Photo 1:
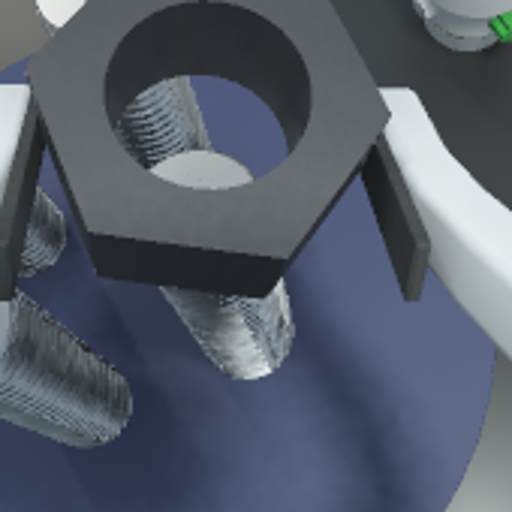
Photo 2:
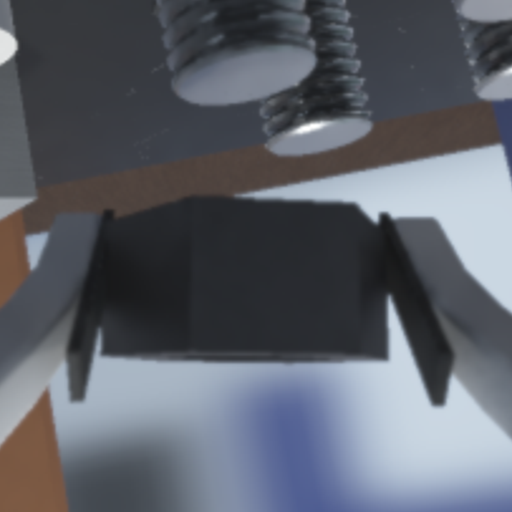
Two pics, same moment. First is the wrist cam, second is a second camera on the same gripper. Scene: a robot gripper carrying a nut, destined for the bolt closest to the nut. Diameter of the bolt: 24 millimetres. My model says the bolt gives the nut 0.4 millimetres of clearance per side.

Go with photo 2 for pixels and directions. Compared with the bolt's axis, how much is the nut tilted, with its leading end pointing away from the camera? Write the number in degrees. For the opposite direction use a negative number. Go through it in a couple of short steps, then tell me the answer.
If it were straight, the nut would be seen about 81° from end-on
It's seen about 78° from end-on
Its back end leans 81 - 78 = 3° toward the camera, so its leading end points away from the camera
Answer: 3
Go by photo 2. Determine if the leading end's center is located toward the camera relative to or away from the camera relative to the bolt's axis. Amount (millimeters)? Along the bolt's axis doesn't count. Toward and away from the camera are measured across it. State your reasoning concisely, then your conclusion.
Photo 2: leading end at (248, 226), bolt at (245, 80)
Photo 1: leading end at (199, 154), bolt at (194, 212)
Let g be the gap along the axis, d the offset away from photo 2's camera, and s the offset to the right in photo 2
s ≈ -4.1 mm
In photo 2 it looks 21.9 mm out along the axis: 0.94 g + 0.33 d + 0.01 s = 21.9
In photo 1 it looks 7.0 mm out along the axis: 0.37 g + 0.9 d + 0.25 s = 7.0
Solving: g = 23.6 mm, d = -0.8 mm
Answer: 0.8 mm toward
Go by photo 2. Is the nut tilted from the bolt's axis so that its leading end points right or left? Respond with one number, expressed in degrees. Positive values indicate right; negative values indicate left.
11
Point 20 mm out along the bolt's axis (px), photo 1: (173, 164)
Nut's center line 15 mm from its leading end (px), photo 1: (205, 109)
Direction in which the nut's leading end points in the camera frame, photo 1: [0.00, 0.41, 0.91]
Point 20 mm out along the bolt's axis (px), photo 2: (270, 200)
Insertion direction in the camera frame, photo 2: [-0.18, -0.97, 0.14]
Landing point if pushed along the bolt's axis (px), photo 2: (220, 83)
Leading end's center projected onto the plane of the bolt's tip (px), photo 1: (220, 212)
